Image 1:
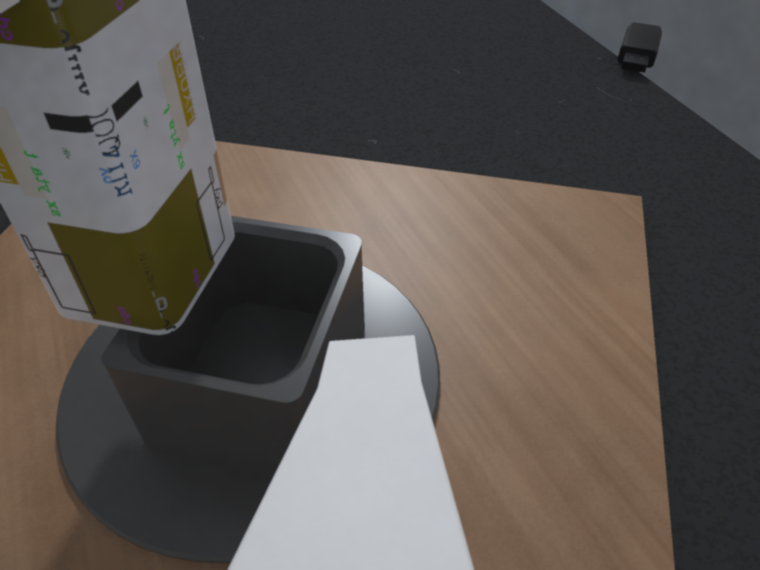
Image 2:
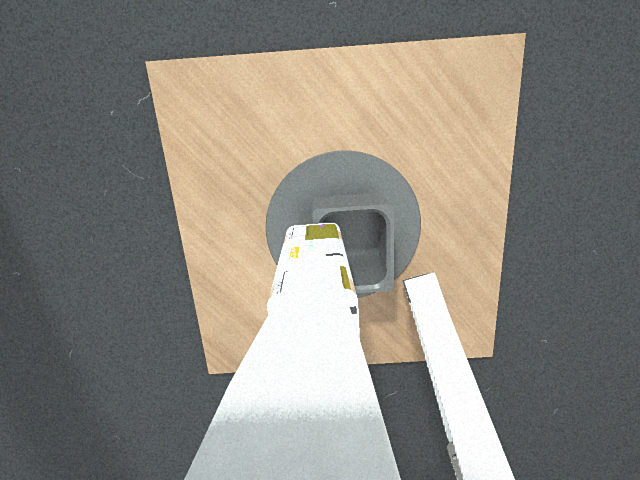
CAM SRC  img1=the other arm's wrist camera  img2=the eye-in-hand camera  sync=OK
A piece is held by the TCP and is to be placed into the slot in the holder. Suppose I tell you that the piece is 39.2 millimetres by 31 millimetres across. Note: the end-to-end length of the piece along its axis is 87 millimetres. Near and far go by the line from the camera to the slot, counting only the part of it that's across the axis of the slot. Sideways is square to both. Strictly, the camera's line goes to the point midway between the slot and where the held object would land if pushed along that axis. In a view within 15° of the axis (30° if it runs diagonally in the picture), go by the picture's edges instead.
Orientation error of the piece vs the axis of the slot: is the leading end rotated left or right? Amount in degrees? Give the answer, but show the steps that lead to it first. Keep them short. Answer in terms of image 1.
Leading end at [151, 268]
50 mm back along its center line: [85, 78]
If it were straight, that would be at [81, 78]
The difference has a component of 3.7 px right
At about 5.58 px/mm, that's 3.7 / 5.58 = 0.7 mm
Its back end leans asin(0.7 / 50) = 1° that way, so its leading end points left
=> Left, 1°

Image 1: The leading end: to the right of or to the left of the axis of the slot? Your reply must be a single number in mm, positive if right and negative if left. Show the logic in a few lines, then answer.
Leading end at [151, 268], slot at [242, 293]
Gap along the axis ≈ 3.3 mm
Pushed straight in, it lands at [155, 278]
Its miss has a component of 79.4 px left
Scale that way ≈ 4.19 px/mm
Offset = 79.4 / 4.19 = 18.9 mm
=> -18.9

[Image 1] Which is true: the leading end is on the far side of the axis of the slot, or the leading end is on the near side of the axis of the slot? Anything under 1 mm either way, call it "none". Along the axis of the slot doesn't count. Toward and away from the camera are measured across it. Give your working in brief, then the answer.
Image 1: leading end at [151, 268], slot at [242, 293]
Image 2: leading end at [315, 256], slot at [354, 251]
Let g be the gap along the axis, d the offset away from image 1's camera, and s the offset to the right in image 1
s ≈ -19.0 mm
In image 1 it looks 11.1 mm out along the axis: 0.71 g + 0.7 d + 0.06 s = 11.1
In image 2 it looks -3.9 mm out along the axis: 0.36 g - 0.86 d - 0.37 s = -3.9
Solving: g = 3.3 mm, d = 14.1 mm
=> Far side
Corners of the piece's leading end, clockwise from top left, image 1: [133, 211], [240, 228], [173, 338], [48, 315]
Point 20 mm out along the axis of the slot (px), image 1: [228, 231]
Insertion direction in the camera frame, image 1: [0.01, 0.71, 0.71]
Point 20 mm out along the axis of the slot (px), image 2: [358, 264]
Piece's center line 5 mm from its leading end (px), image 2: [315, 259]
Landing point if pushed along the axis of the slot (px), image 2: [315, 254]
